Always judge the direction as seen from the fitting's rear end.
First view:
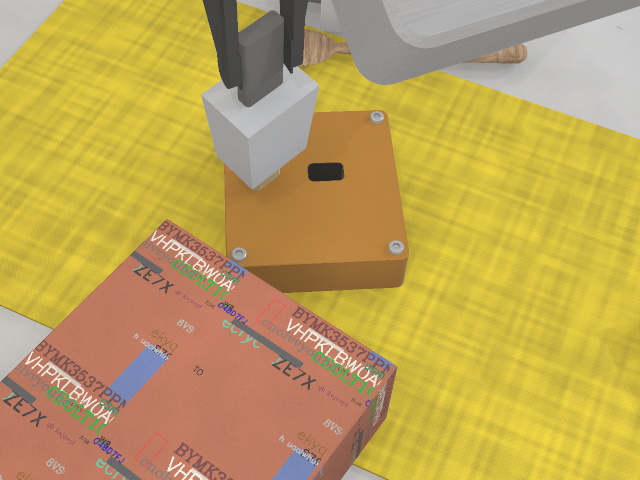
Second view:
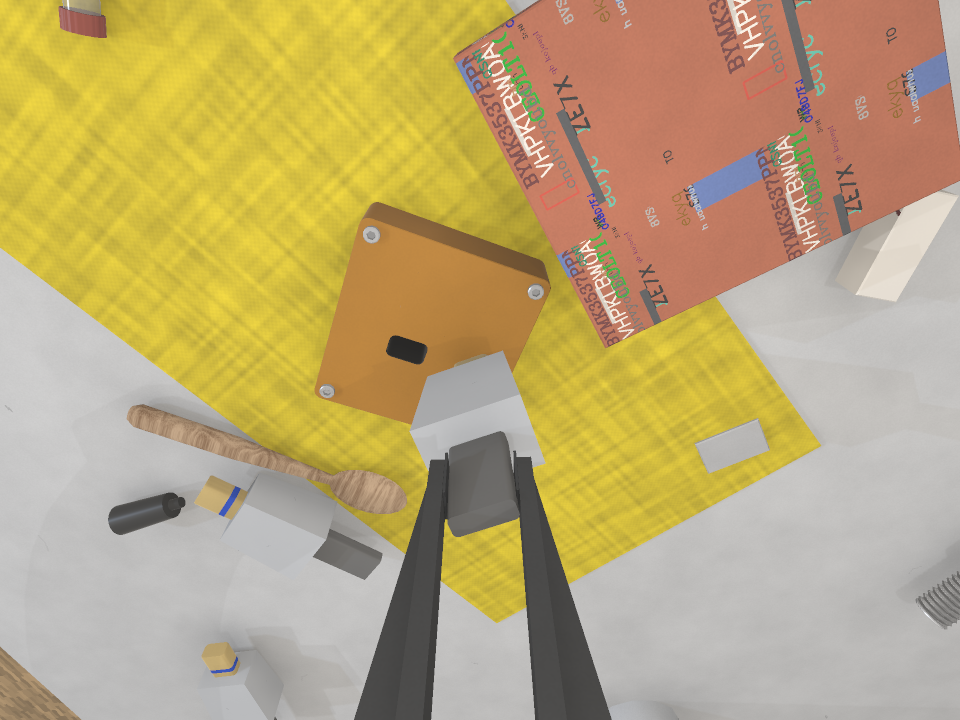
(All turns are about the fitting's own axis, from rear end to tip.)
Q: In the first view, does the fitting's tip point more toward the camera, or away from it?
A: away
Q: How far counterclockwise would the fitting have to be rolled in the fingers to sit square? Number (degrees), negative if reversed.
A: -17
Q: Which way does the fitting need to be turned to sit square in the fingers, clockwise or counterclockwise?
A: clockwise
